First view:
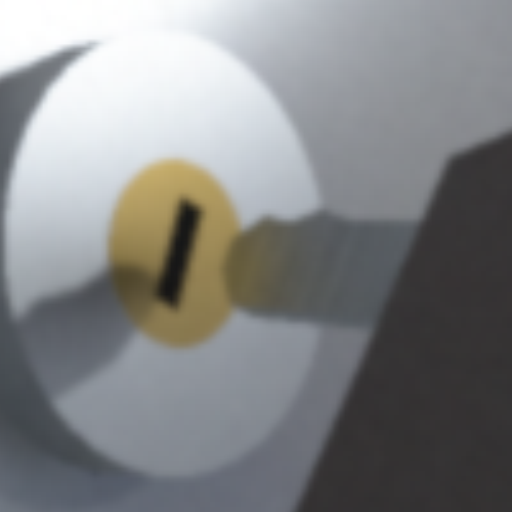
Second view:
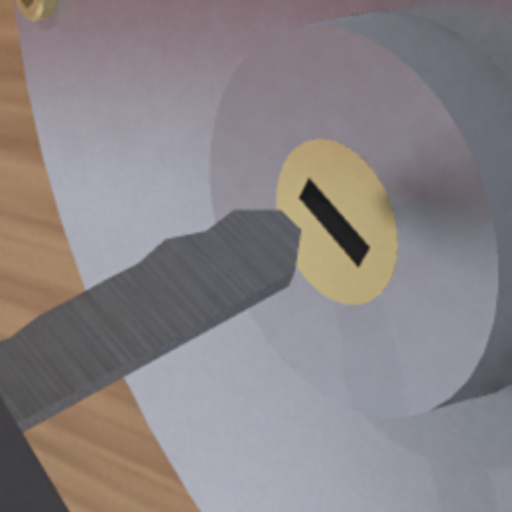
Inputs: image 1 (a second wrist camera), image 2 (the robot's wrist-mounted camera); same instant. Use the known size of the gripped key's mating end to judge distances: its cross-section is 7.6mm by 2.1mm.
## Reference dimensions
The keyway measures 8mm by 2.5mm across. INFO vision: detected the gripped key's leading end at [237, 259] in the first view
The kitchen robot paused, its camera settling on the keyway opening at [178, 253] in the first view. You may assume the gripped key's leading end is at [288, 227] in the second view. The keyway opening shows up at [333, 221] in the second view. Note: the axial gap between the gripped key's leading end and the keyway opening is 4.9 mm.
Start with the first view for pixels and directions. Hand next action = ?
Tilt the gripped key's rear end 4 degrees toward the top of the picture and 13 degrees away from the viewer, pivoting on its tip. Roll it 2 degrees anticlockwise, as seen from its rear end. Shift the gripped key 0.7 mm toward the top of the picture and 0.9 mm toward the viewer. Then slide it straight in.
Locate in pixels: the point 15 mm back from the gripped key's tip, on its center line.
[368, 267]
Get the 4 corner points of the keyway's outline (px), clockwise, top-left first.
[180, 195], [203, 209], [177, 311], [153, 298]
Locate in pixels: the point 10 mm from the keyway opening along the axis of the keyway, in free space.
[282, 245]
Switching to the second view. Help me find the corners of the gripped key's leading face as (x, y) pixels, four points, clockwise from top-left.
[280, 209], [301, 229], [295, 245], [274, 225]
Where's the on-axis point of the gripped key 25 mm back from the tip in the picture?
[22, 371]
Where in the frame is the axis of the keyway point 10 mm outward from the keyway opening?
[225, 247]
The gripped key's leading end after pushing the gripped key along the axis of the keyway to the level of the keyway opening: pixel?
[341, 214]
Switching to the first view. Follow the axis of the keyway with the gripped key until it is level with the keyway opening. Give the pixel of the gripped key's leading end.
[188, 262]
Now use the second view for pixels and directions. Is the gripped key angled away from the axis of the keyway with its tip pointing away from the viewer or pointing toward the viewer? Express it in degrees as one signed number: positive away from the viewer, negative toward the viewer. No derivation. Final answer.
-3
